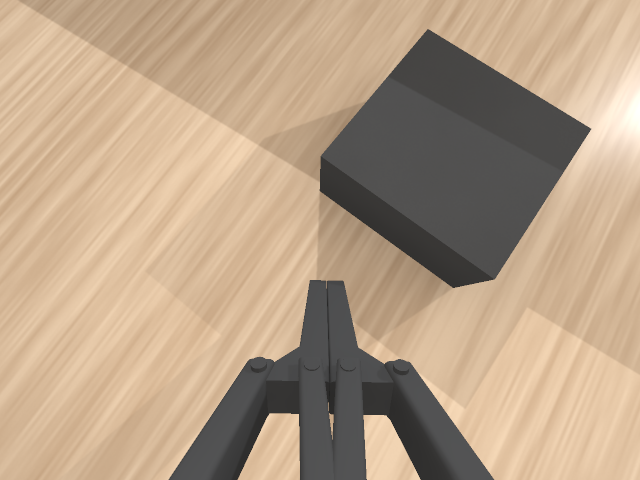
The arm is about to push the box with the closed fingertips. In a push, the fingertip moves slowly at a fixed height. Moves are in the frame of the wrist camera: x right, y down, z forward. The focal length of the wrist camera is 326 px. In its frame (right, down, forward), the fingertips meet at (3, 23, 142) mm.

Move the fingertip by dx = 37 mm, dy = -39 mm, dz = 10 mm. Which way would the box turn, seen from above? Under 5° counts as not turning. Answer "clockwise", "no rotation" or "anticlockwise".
no rotation
